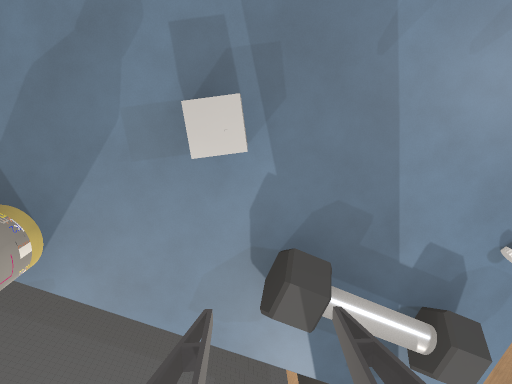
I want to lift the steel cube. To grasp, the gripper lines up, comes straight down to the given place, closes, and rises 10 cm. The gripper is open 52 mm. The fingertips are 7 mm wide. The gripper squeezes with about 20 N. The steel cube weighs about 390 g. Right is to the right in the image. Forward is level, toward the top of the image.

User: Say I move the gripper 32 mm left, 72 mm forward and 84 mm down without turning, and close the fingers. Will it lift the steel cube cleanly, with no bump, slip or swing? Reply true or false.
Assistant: false

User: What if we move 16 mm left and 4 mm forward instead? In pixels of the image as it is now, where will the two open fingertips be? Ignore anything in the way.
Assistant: (175, 309) and (296, 306)
